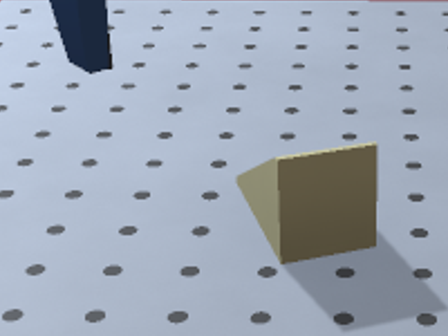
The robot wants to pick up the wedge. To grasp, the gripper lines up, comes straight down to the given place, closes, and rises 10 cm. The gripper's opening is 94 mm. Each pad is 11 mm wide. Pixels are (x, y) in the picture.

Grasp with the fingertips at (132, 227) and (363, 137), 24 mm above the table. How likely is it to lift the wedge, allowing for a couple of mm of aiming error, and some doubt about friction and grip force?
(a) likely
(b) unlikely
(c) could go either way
c
